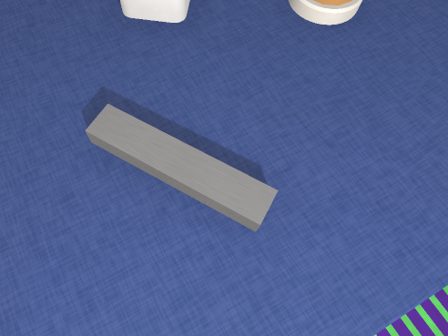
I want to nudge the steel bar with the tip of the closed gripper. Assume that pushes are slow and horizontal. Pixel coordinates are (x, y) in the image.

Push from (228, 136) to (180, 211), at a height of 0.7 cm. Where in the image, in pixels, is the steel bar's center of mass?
(178, 164)

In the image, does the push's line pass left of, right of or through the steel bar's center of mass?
Right of it

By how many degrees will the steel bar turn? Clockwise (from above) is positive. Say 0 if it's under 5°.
36
